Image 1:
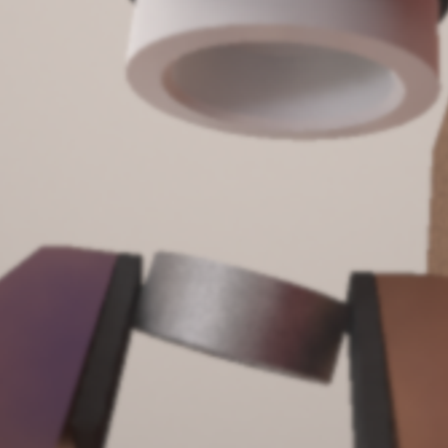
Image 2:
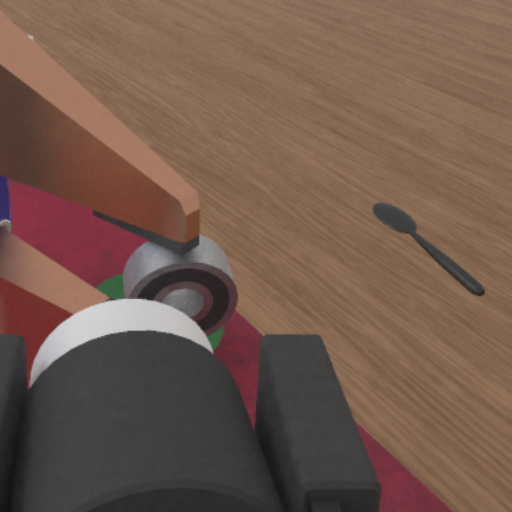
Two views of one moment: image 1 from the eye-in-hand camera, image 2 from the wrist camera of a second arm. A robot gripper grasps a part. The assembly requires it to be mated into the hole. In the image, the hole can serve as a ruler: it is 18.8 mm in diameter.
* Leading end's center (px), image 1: (252, 283)
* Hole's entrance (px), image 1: (282, 92)
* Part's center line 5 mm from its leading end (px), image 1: (236, 335)
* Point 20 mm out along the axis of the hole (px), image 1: (265, 332)
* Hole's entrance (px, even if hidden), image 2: (124, 379)
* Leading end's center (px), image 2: (182, 304)
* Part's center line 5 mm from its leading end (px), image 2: (177, 282)
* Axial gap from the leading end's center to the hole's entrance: 14.7 mm
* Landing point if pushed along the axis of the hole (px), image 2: (201, 365)
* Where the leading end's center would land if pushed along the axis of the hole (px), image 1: (264, 132)
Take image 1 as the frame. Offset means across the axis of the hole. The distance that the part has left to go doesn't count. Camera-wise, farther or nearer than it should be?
Farther
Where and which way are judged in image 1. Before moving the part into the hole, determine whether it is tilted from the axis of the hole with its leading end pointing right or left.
Right
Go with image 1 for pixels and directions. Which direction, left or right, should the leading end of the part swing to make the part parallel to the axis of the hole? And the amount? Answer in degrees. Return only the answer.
12° left
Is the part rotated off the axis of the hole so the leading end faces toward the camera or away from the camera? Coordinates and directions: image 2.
Away
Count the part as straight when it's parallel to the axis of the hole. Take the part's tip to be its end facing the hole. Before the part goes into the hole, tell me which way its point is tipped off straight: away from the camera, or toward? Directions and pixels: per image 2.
Away
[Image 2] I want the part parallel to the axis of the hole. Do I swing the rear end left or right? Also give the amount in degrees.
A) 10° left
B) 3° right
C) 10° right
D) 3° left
D
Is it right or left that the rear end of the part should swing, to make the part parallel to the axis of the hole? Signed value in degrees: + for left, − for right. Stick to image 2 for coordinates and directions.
3
